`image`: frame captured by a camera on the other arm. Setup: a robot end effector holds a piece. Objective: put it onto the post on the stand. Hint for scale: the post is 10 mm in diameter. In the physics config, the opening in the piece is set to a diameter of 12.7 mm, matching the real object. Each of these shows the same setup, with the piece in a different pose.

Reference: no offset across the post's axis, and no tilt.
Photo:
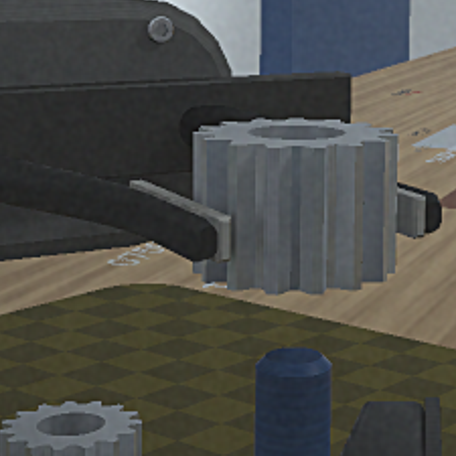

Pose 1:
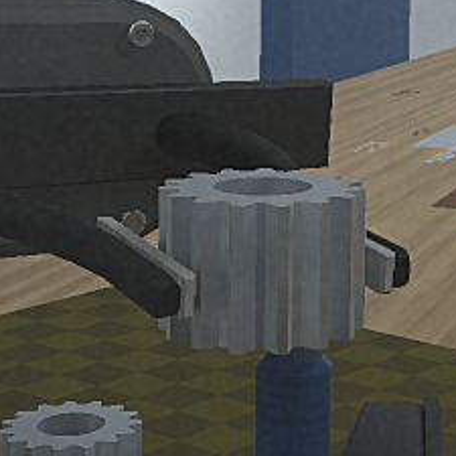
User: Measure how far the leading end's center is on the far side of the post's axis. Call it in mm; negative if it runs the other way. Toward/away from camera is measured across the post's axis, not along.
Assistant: -2
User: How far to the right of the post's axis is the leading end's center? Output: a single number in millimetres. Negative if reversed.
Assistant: -4
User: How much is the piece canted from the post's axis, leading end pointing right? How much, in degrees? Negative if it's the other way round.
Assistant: 0.0

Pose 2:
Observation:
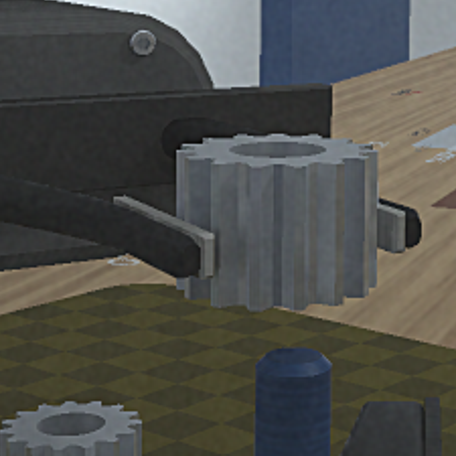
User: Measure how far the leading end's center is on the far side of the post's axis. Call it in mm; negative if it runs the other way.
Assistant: 3
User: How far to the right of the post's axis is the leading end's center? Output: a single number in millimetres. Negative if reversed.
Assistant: -2
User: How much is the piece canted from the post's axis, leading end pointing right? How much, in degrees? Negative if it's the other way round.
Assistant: 0.3

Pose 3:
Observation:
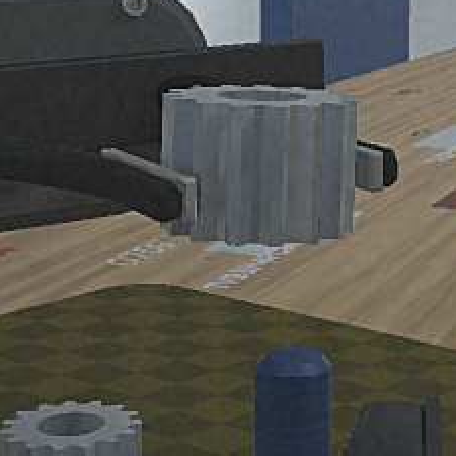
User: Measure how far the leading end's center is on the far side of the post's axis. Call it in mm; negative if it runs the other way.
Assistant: 10
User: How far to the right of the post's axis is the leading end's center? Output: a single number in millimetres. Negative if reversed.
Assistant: -5
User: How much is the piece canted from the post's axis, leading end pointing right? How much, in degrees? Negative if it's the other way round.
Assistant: -1.2

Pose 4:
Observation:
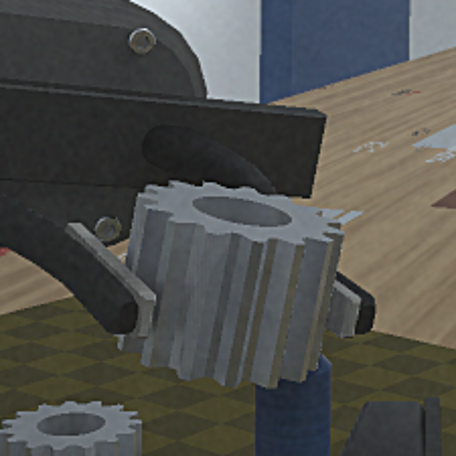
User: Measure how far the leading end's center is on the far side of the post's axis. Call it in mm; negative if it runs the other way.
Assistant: -4
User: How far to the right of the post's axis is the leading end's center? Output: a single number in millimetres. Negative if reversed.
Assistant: -10
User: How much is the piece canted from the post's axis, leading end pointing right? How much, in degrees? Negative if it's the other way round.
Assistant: -10.2
